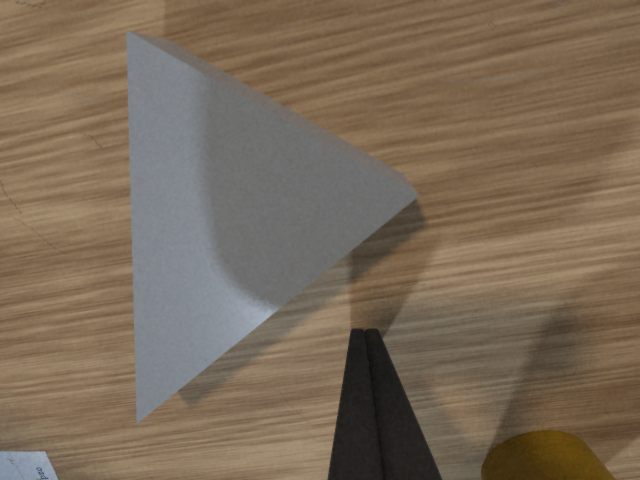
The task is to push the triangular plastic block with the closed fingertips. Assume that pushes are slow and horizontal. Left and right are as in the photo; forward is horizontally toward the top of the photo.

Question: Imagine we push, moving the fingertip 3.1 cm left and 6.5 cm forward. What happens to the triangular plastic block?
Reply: It slides, and turns counterclockwise by about 40° (seen from above).

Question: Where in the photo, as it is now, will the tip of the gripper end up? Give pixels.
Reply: [260, 151]

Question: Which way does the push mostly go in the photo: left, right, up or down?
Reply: up

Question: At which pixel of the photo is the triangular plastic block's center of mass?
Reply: [231, 232]

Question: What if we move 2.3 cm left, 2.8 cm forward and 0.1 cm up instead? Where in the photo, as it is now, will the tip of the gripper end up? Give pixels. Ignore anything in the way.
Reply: [295, 273]

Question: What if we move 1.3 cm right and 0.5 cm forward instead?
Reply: [402, 333]

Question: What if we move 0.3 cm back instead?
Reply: [363, 352]
